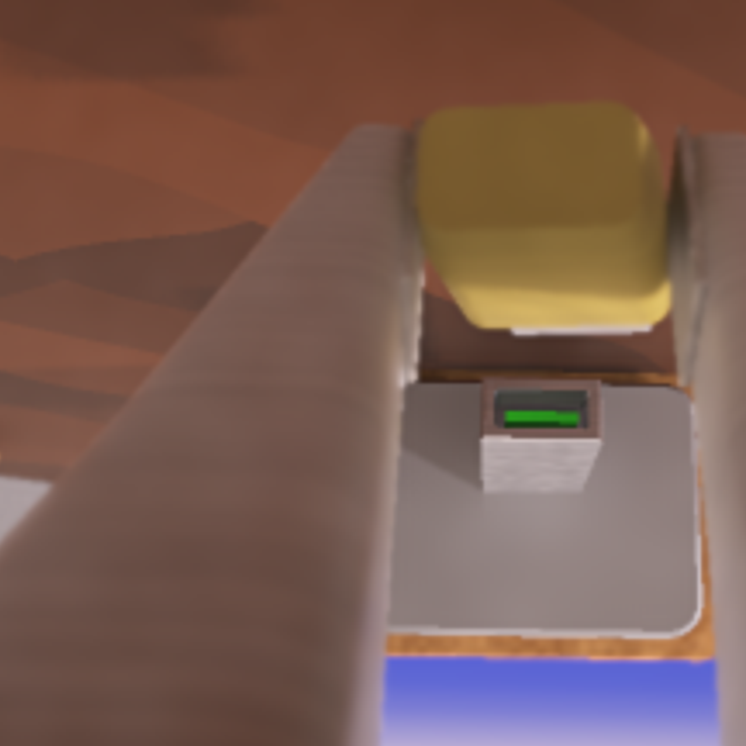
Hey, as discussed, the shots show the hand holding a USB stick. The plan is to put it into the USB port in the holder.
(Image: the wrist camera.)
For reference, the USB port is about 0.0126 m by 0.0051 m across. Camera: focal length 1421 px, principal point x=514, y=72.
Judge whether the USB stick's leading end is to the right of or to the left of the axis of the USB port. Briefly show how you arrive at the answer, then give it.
Leading end at x=581, y=308, USB port at x=541, y=408
Gap along the axis ≈ 69.4 mm
Pushed straight in, it lands at x=551, y=441
Its miss has a component of 9.0 px to the right
Scale that way ≈ 7.57 px/mm
Offset = 9.0 / 7.57 = 1.2 mm
Final answer: right
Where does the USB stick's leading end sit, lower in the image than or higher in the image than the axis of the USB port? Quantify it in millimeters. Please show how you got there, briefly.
Leading end at x=581, y=308, USB port at x=541, y=408
Gap along the axis ≈ 69.4 mm
Pushed straight in, it lands at x=551, y=441
Its miss has a component of 32.3 px toward the bottom of the picture
Scale that way ≈ 7.68 px/mm
Offset = 32.3 / 7.68 = 4.2 mm
Final answer: lower, 4.2 mm
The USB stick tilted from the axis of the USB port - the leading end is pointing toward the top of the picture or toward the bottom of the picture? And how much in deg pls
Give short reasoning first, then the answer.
Leading end at x=581, y=308
30 mm back along its center line: x=538, y=194
If it were straight, that would be at x=606, y=196
The difference has a component of 3.6 px toward the top of the picture
At about 14.04 px/mm, that's 3.6 / 14.04 = 0.3 mm
Its rear end leans asin(0.3 / 30) = 1° that way, so its leading end points toward the bottom of the picture
Final answer: down, 1°
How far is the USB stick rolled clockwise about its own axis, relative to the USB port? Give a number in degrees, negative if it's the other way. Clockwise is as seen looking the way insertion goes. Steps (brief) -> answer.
Across its leading end, its midline runs from x=512, y=309 to x=650, y=307
Matched to the USB port, that would run from x=512, y=309 to x=650, y=307
So it's rolled about 0°
Final answer: 0
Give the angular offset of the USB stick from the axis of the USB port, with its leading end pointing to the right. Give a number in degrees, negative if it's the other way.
9
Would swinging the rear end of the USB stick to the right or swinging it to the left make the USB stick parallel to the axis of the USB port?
right
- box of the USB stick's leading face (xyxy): [512, 281, 651, 335]
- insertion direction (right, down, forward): [-0.01, 0.40, 0.91]
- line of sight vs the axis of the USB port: 11°
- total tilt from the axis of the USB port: 9°
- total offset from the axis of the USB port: 4.4 mm
